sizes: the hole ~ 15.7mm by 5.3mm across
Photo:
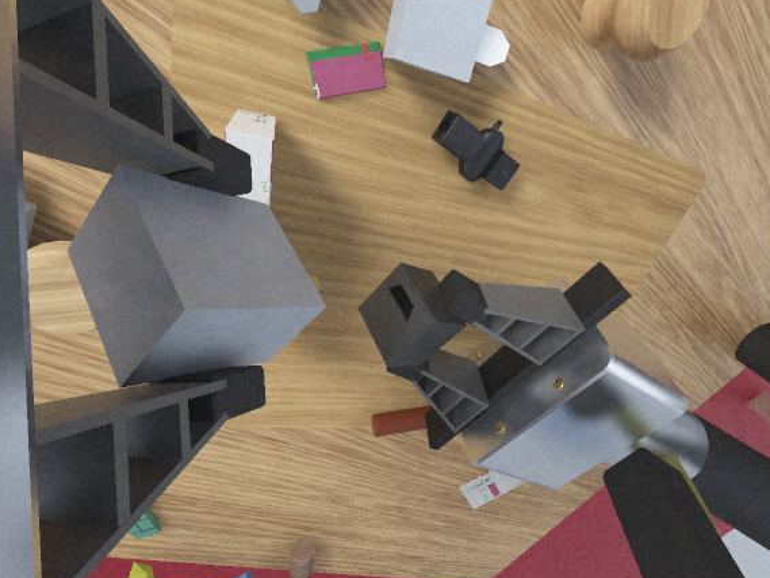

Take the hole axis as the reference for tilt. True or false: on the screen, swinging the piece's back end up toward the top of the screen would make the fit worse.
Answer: False
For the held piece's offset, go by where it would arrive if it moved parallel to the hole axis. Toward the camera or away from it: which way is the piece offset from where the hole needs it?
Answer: Away
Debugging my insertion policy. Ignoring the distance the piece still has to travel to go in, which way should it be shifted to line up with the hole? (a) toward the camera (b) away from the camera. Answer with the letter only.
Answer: a
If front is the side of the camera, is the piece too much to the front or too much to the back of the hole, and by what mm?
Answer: Too much to the back, 8.0 mm.
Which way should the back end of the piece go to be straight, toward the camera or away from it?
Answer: Away from the camera, by 10.8°.
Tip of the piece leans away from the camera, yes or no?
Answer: Yes
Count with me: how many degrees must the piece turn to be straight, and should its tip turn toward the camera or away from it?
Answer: 10.8 degrees, toward the camera.
